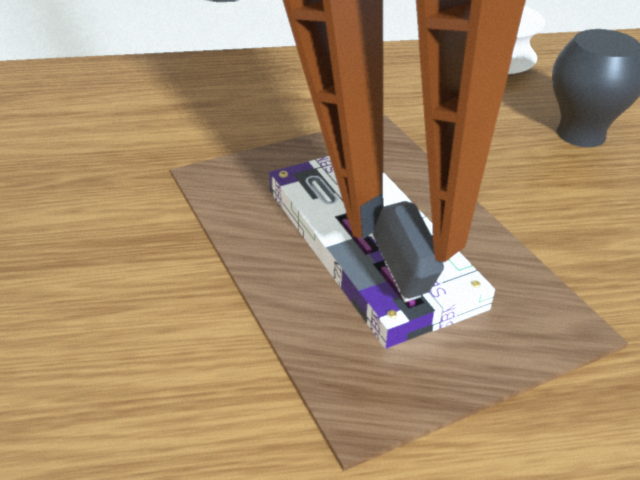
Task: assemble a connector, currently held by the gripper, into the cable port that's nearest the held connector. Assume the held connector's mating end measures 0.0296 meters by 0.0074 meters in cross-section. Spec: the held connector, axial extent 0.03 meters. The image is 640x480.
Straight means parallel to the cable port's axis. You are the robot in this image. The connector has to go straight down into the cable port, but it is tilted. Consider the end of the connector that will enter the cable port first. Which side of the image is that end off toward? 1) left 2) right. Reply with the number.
1
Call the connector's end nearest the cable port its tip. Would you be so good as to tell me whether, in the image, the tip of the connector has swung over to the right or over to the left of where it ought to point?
It has swung 11° over to the left.
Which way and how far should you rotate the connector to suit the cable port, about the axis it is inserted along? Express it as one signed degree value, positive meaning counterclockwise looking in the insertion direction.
+3°
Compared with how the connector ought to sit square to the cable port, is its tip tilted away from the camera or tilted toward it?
Away from the camera
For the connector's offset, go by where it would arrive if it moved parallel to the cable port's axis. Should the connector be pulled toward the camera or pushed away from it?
pushed
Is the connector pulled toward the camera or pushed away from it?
pulled
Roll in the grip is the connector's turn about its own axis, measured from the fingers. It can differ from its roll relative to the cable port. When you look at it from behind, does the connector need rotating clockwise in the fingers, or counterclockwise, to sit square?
counterclockwise
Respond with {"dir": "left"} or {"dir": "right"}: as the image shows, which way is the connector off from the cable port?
{"dir": "left"}
